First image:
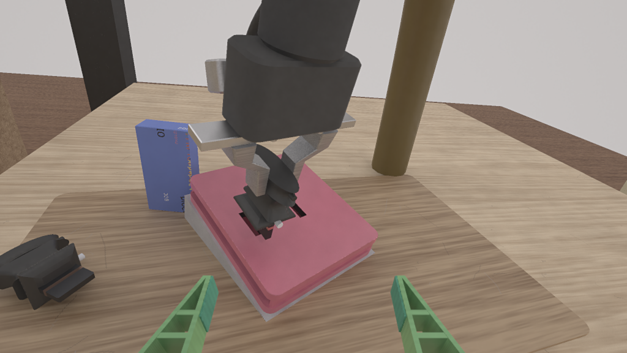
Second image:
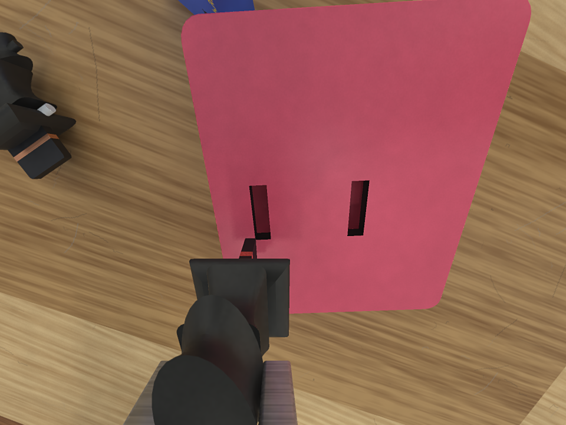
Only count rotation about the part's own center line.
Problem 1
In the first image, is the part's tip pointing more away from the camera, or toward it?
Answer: Away
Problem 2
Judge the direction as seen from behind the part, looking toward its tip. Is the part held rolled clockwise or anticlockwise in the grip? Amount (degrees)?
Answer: 0°
